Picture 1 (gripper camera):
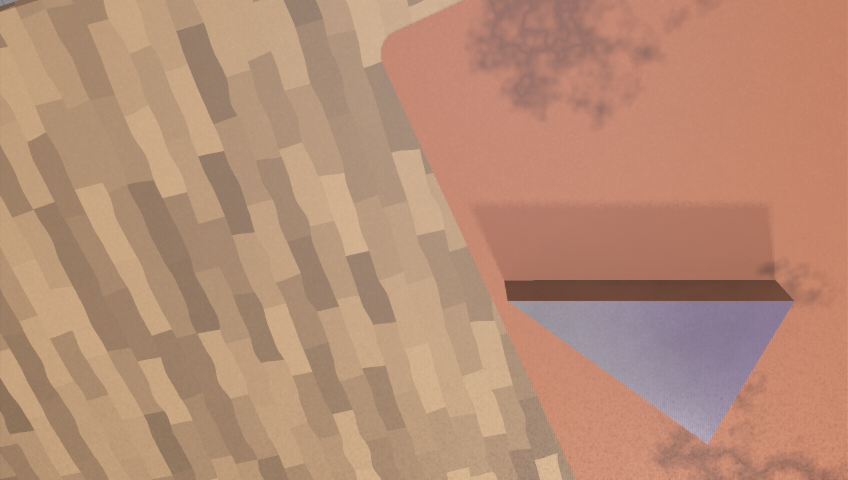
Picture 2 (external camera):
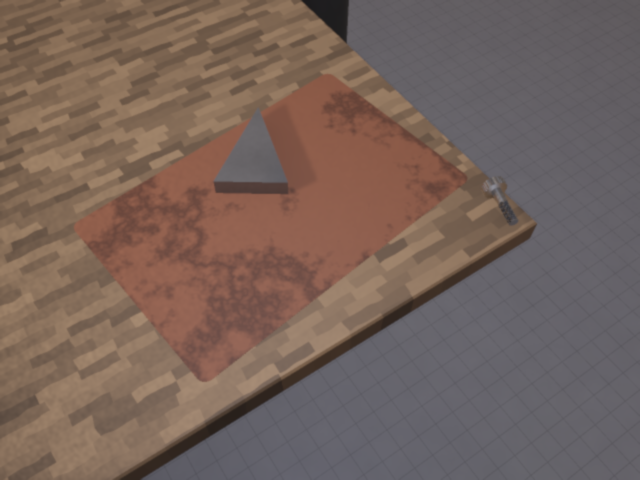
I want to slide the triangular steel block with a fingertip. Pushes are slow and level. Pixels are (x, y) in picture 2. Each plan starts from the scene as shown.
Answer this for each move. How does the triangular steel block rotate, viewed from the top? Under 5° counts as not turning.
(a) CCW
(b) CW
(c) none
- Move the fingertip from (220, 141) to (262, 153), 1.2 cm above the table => b
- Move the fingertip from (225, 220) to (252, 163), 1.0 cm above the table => c
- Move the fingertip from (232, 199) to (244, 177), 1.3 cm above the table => c
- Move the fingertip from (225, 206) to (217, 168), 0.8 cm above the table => b
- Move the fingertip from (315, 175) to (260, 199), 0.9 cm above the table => b
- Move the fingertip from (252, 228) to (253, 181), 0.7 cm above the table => c
